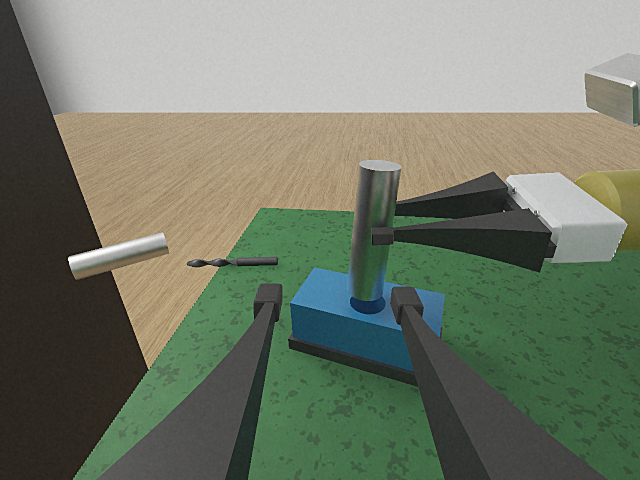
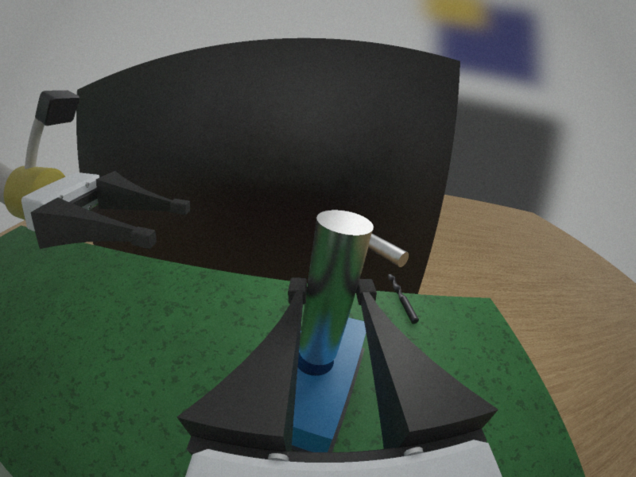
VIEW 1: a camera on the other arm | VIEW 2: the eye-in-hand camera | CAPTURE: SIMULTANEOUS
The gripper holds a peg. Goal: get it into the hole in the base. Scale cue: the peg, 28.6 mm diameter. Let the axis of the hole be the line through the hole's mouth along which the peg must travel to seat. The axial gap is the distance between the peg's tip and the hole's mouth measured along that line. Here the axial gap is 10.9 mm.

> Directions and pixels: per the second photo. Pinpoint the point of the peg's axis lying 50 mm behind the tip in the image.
(329, 299)

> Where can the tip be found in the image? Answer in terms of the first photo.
(364, 290)

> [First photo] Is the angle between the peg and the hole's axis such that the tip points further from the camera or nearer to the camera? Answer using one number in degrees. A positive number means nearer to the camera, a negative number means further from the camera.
4

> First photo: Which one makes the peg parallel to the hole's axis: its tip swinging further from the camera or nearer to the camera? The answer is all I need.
Further

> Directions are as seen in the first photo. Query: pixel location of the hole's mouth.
(367, 302)

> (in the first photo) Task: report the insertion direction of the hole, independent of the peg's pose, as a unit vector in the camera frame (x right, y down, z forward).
[0.03, 0.88, 0.48]

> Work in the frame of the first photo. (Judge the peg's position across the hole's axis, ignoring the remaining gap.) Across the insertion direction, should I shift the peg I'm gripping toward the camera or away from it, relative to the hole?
I should shift it toward the camera.

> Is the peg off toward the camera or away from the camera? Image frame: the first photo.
away from the camera

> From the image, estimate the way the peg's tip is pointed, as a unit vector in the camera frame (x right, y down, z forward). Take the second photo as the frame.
[-0.13, 0.88, 0.46]

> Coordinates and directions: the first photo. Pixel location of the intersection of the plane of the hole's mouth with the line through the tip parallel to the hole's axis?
(364, 300)

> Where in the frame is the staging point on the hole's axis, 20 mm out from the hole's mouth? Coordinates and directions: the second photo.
(316, 343)

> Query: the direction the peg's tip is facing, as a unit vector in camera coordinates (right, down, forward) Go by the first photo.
[-0.04, 0.90, 0.43]

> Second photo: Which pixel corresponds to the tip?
(318, 349)

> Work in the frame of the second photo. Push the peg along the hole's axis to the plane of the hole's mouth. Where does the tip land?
(317, 358)

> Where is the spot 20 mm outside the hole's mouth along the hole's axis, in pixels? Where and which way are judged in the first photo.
(368, 282)

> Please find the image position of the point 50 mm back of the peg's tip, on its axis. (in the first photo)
(371, 233)

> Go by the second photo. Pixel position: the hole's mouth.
(314, 360)
